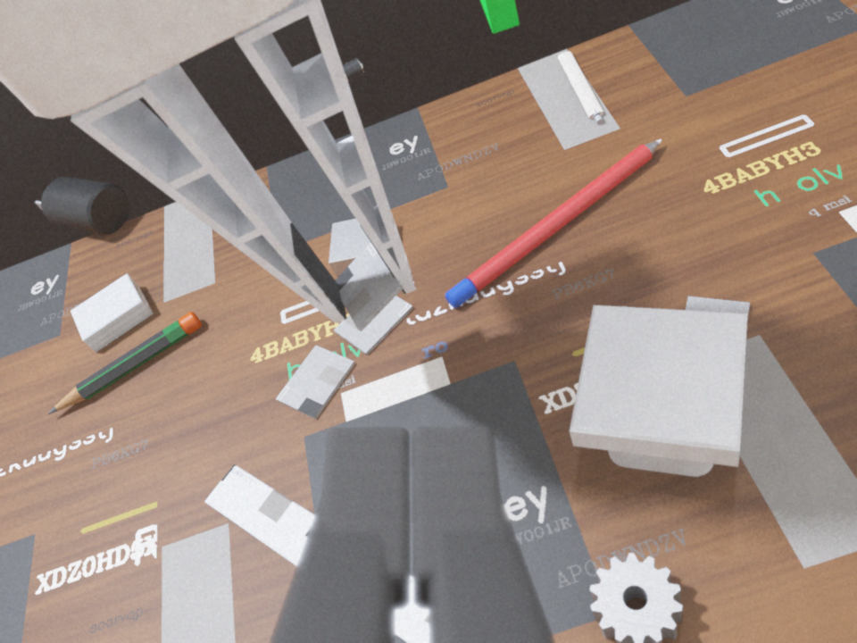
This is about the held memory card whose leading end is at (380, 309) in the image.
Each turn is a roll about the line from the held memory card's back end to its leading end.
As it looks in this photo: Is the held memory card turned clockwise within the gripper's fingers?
no
